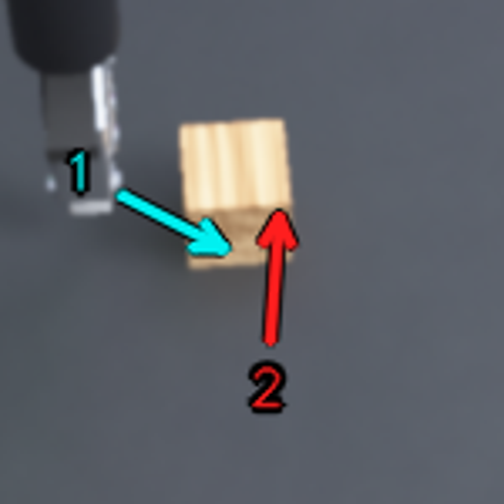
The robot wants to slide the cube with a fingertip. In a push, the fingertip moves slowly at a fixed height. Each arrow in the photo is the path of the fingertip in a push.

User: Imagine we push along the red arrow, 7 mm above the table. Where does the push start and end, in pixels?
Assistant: From (270, 340) to (279, 216)

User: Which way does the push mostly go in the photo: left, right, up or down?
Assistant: up

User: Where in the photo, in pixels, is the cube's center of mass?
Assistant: (235, 194)

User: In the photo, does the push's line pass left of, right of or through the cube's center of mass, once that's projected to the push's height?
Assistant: Right of it

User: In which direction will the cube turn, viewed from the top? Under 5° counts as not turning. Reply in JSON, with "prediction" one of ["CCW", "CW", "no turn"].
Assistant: {"prediction": "CCW"}
